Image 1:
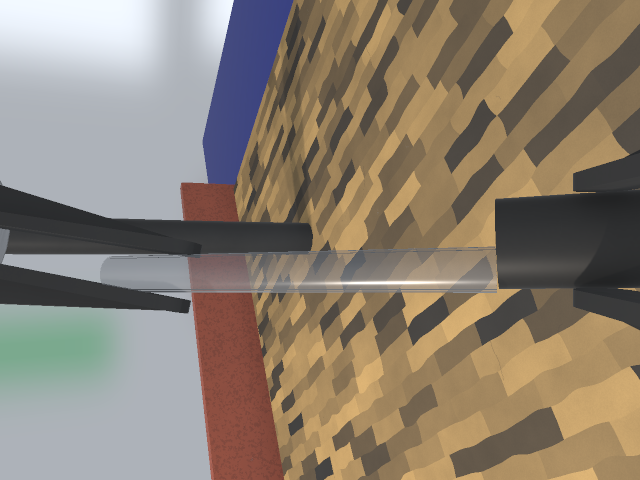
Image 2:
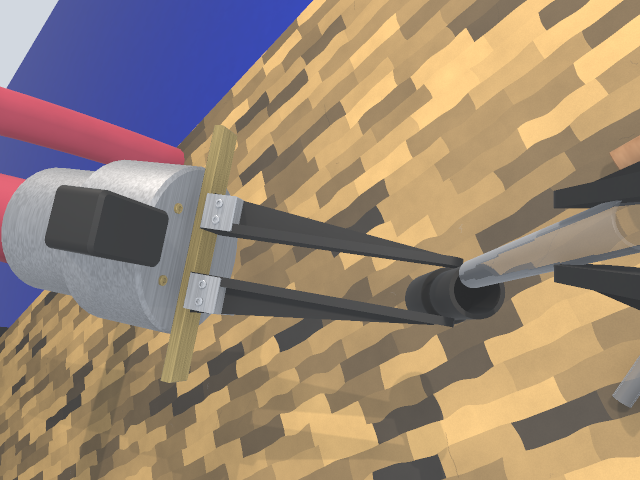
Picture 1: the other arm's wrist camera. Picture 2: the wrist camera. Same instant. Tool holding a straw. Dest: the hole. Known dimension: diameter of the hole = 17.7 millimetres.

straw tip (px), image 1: (496, 269)
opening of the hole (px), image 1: (497, 243)
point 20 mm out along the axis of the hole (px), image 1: (413, 246)
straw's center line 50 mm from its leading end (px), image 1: (295, 271)
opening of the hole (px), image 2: (477, 290)
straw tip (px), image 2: (473, 274)
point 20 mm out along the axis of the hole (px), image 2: (496, 287)
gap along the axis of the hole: 0.4 mm
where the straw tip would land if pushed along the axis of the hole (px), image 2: (472, 274)
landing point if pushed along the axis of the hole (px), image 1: (498, 269)

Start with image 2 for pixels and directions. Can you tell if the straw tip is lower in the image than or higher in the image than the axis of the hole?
higher

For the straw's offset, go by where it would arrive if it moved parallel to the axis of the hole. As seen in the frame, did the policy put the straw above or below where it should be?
Above

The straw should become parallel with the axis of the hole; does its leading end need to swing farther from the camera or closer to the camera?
closer
